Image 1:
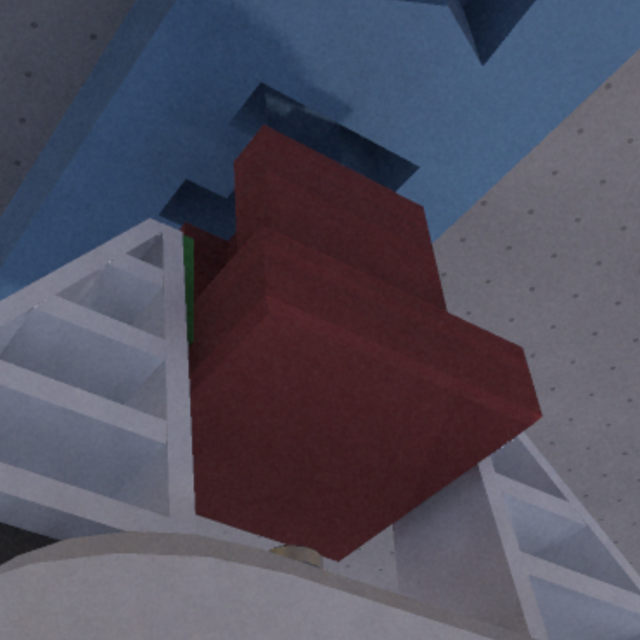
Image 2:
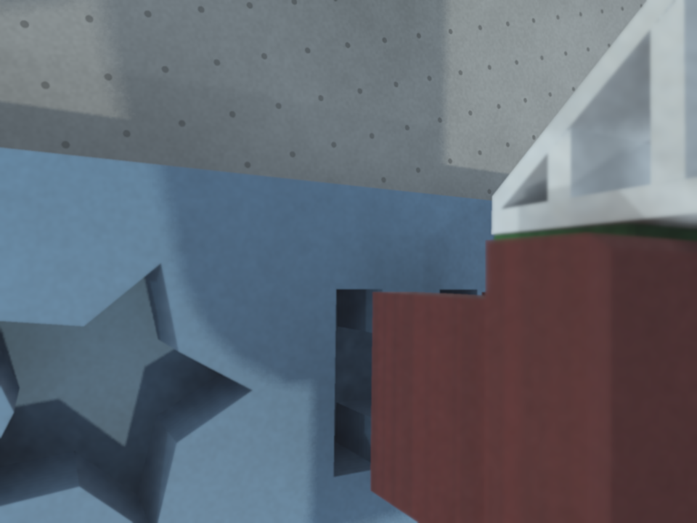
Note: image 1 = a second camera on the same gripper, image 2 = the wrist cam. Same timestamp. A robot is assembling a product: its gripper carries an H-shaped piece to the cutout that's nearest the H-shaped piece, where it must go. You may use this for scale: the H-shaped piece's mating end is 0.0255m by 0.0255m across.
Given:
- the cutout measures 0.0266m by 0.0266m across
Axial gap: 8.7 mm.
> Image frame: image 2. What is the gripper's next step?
It's lined up and straight, so push it straight in.
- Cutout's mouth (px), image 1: (286, 191)
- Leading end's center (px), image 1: (288, 230)
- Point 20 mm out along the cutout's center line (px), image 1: (295, 292)
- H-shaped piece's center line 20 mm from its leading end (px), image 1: (298, 340)
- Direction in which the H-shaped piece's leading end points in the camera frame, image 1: [0.01, -0.73, 0.69]
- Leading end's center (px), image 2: (449, 382)
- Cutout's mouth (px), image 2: (411, 375)
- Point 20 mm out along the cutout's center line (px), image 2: (507, 402)
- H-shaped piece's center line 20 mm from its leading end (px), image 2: (568, 415)
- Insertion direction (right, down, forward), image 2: [-0.48, 0.02, 0.87]
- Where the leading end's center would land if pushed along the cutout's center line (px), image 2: (412, 372)
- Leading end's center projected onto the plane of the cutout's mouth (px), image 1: (285, 189)
